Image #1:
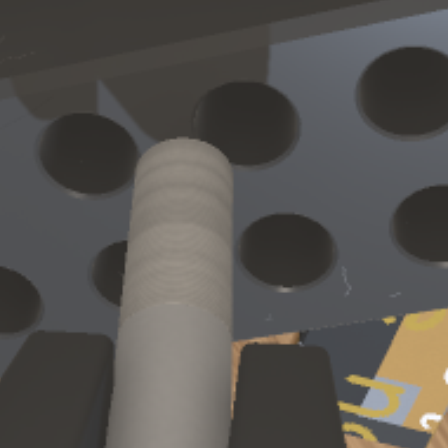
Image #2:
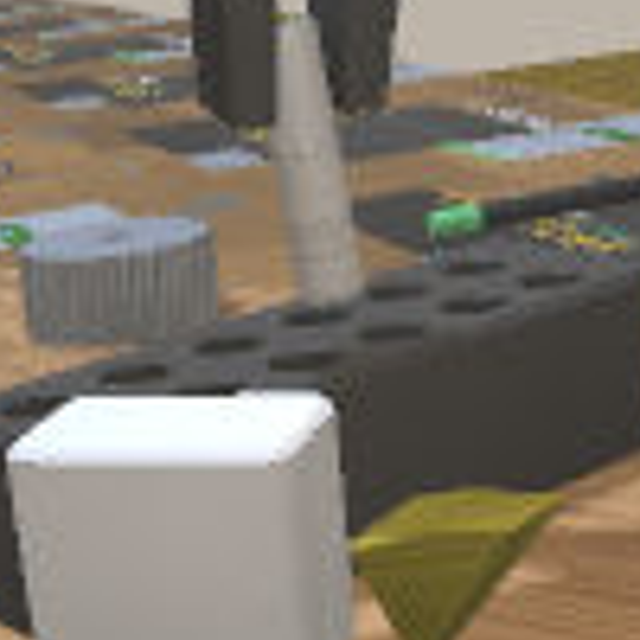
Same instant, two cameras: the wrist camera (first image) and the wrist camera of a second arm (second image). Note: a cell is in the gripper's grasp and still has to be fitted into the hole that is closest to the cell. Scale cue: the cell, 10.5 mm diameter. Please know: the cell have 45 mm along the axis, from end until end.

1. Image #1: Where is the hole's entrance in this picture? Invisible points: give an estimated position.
x=245, y=126
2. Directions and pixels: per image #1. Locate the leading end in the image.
x=184, y=173
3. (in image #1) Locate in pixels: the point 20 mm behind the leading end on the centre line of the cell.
x=176, y=312
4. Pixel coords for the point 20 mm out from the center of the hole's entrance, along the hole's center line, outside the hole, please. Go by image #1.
x=234, y=239
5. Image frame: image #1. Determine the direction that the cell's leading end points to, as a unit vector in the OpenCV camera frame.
[0.00, -0.58, 0.81]
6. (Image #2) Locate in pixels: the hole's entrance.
x=304, y=360
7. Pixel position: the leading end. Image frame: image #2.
x=332, y=296
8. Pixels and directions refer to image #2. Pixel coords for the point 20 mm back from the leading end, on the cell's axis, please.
x=309, y=173
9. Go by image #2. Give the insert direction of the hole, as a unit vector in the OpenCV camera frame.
[0.10, 0.96, 0.25]
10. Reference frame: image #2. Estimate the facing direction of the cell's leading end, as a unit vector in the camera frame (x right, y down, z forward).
[0.18, 0.96, 0.21]
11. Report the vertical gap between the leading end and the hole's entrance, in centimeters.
0.9
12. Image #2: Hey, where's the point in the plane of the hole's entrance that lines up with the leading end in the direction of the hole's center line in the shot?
x=338, y=352
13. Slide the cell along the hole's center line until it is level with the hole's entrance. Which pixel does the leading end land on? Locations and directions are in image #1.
x=192, y=126
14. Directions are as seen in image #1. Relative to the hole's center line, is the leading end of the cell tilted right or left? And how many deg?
4 degrees left
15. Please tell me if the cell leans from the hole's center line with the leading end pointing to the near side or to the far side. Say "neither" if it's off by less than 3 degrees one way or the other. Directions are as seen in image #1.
near side
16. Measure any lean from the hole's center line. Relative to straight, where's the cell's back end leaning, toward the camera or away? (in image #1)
It's leaning away from the camera.
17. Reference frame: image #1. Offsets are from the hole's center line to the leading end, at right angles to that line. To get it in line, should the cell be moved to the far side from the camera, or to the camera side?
To the camera side, 1 mm.
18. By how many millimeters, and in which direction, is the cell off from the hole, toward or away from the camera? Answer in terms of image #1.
1 mm away from the camera
